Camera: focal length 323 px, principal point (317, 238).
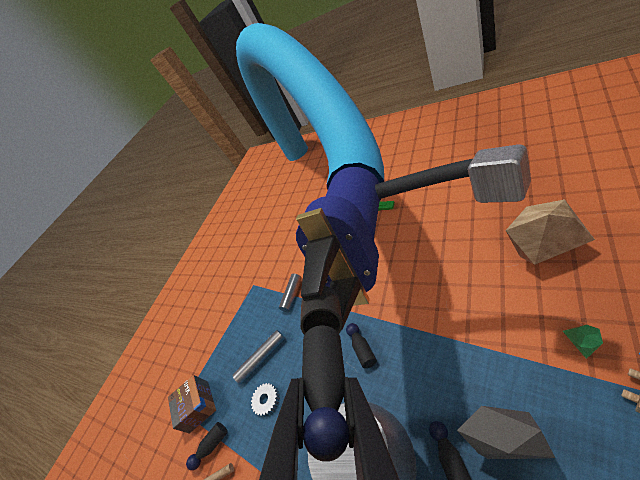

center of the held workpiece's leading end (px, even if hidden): (321, 340)
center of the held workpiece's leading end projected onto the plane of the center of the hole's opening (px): (320, 313)
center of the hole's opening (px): (321, 325)
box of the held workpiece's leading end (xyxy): [304, 325, 339, 353]
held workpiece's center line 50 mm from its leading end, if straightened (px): (325, 435)
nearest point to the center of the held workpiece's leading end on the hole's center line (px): (322, 353)
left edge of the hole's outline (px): (303, 326)
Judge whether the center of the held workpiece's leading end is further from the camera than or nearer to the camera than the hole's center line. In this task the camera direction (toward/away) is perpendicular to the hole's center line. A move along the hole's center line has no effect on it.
nearer
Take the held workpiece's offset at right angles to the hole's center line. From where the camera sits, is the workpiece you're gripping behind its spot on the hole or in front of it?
In front
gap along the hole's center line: 22 mm
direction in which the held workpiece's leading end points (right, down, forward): [-0.02, -0.40, 0.92]
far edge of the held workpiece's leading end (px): (322, 353)
